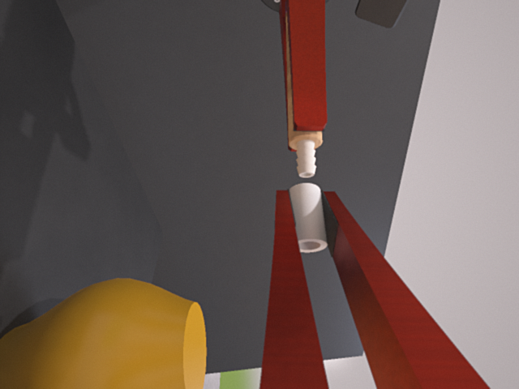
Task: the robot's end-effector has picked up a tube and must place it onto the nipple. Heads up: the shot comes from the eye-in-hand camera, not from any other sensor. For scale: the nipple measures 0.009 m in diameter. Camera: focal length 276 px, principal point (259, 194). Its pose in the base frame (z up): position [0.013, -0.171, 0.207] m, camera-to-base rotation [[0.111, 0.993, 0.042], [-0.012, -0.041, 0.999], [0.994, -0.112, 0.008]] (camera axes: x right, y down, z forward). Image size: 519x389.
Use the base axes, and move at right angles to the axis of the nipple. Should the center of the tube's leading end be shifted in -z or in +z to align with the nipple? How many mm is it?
+z, 1.7 mm

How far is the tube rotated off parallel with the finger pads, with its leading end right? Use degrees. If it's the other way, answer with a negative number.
-0.5

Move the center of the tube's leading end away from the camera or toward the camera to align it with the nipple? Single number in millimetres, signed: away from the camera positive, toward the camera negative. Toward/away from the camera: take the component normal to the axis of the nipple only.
2.0

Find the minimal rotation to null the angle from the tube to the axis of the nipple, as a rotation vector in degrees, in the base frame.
[2, 0, 15]

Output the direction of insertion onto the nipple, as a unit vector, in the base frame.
[-0.94, 0.33, 0.12]

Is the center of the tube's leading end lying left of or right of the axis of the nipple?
Left

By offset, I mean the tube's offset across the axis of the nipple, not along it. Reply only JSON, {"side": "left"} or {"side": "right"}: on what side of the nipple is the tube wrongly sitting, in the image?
{"side": "left"}

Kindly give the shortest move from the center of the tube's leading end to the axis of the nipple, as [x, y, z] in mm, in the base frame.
[0.8, 1.6, 1.7]

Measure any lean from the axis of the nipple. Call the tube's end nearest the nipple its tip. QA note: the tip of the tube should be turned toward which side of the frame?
Right

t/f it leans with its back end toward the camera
true

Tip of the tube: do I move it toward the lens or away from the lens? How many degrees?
Toward the lens, 14.9°

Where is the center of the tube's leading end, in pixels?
(304, 191)

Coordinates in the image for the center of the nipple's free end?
(306, 174)

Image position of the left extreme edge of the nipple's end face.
(299, 175)

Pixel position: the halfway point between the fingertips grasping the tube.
(303, 203)

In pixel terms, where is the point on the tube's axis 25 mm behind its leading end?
(308, 242)

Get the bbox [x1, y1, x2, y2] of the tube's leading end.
[288, 182, 320, 199]

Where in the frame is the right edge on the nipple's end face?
(314, 174)

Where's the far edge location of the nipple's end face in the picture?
(306, 177)

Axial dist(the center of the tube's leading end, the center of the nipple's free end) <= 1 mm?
No

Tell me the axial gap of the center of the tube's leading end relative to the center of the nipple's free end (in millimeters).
8.9 mm

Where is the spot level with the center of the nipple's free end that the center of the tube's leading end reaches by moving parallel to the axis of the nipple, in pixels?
(303, 173)

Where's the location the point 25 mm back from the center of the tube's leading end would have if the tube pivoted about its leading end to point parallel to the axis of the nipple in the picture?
(306, 246)

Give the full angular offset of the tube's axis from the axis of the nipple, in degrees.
15.1°
